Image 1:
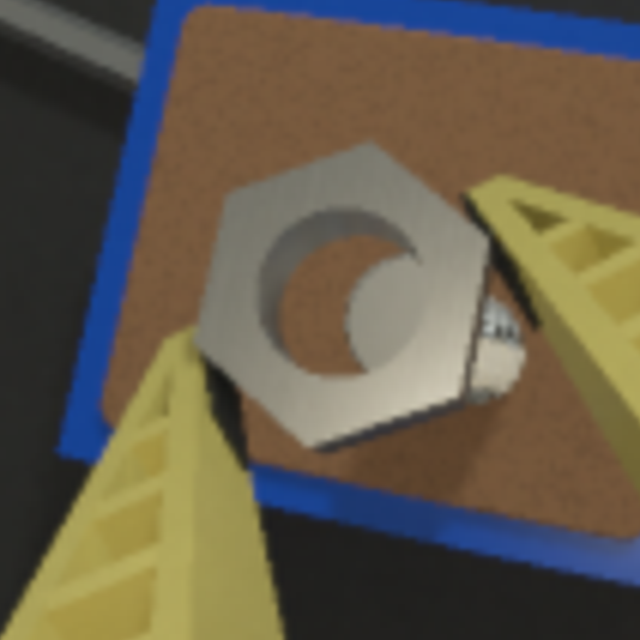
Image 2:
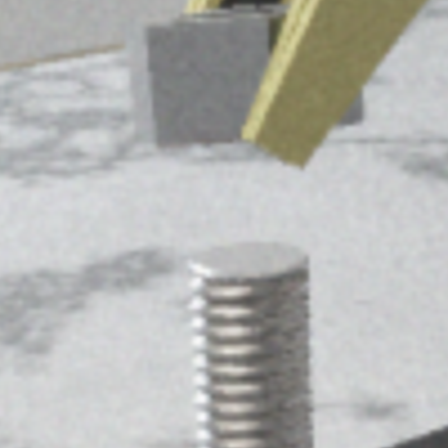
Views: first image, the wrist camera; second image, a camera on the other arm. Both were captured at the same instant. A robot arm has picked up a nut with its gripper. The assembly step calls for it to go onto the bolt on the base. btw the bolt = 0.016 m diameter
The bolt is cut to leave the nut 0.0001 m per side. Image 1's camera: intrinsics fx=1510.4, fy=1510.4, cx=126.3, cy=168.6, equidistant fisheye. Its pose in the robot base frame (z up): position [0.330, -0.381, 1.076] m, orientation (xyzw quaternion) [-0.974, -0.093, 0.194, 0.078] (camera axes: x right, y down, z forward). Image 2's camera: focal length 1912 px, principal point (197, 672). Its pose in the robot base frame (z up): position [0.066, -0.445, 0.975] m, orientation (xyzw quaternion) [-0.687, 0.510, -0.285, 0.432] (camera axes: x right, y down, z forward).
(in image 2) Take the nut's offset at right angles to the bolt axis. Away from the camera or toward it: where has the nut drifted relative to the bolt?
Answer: Toward it

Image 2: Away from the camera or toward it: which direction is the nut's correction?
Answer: Away from the camera.

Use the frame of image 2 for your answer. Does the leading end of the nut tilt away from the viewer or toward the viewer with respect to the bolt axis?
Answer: Toward

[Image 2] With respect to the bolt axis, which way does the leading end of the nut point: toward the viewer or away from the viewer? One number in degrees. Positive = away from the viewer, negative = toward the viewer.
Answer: -6

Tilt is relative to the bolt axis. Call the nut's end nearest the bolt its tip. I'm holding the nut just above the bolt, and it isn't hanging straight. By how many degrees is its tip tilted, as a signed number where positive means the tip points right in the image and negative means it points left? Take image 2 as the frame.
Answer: 2°

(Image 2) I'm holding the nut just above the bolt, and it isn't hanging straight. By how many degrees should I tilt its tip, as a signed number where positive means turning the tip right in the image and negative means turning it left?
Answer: -2°

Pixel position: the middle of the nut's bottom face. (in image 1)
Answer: (357, 313)

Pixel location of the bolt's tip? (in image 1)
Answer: (410, 321)

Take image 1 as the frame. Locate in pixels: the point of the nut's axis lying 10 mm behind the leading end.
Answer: (345, 298)

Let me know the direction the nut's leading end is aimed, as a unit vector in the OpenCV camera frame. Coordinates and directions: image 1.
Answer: [0.27, 0.24, 0.93]

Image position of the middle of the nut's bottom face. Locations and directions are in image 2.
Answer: (247, 129)

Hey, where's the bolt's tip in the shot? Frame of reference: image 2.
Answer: (248, 257)

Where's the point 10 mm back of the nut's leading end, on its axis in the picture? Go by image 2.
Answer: (241, 44)

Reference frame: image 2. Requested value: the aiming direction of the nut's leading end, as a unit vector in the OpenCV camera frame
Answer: [0.09, 0.93, 0.37]

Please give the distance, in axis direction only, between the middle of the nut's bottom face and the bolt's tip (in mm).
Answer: 16.5

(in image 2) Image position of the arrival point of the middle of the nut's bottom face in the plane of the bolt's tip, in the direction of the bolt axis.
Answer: (252, 262)

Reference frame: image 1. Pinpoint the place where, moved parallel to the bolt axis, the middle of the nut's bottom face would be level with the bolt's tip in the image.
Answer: (389, 327)

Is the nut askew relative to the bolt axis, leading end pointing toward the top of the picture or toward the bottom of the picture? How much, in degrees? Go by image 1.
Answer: 3° down

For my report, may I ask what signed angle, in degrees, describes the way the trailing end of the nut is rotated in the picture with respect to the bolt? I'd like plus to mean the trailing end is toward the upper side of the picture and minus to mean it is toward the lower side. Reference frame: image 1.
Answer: +3°
